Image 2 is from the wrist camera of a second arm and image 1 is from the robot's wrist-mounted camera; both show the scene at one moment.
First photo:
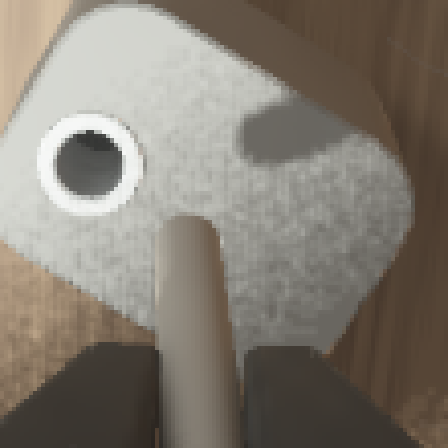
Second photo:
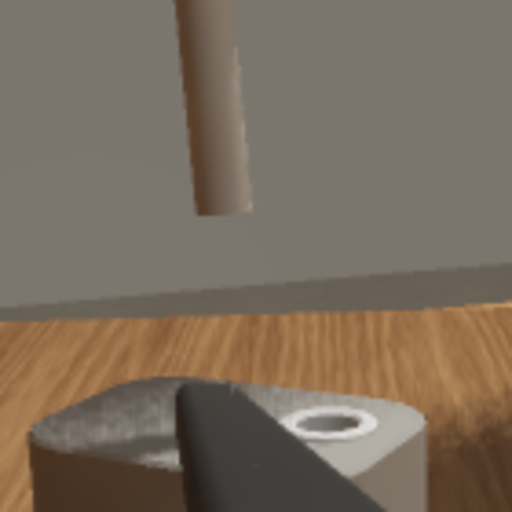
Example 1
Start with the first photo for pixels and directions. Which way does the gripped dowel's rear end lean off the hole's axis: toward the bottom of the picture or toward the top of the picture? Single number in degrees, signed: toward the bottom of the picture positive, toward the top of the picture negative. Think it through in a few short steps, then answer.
Leading end at (187, 245)
50 mm back along its center line: (199, 395)
If it were straight, that would be at (180, 386)
The difference has a component of 8.9 px toward the bottom of the picture
At about 8.96 px/mm, that's 8.9 / 8.96 = 1.0 mm
Its rear end leans asin(1.0 / 50) = 1° that way, so its leading end points toward the top of the picture
Answer: +1
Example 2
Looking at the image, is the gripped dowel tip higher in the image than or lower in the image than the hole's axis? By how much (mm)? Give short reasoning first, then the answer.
Leading end at (187, 245), hole at (90, 165)
Gap along the axis ≈ 33.6 mm
Pushed straight in, it lands at (190, 178)
Its miss has a component of 12.0 px toward the bottom of the picture
Scale that way ≈ 6.6 px/mm
Offset = 12.0 / 6.6 = 1.8 mm
Answer: 1.8 mm lower
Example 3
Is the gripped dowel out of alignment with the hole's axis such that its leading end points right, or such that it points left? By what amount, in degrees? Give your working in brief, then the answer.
Leading end at (187, 245)
50 mm back along its center line: (199, 395)
If it were straight, that would be at (180, 386)
The difference has a component of 19.4 px right
At about 9.63 px/mm, that's 19.4 / 9.63 = 2.0 mm
Its rear end leans asin(2.0 / 50) = 2° that way, so its leading end points left
Answer: 2 degrees left
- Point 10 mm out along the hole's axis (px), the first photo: (85, 183)
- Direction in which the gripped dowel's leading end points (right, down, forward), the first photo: [-0.03, -0.35, 0.93]
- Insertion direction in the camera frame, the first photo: [0.01, -0.34, 0.94]
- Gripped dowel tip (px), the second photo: (223, 211)
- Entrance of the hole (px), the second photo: (327, 421)
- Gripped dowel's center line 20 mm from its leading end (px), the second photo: (211, 80)
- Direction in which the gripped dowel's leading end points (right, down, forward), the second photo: [0.11, 0.97, 0.23]
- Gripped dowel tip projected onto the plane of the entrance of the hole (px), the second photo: (233, 422)
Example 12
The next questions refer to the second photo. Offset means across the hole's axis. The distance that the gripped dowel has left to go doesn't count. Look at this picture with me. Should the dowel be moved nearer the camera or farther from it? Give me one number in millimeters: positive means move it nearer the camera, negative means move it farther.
+1.2 mm
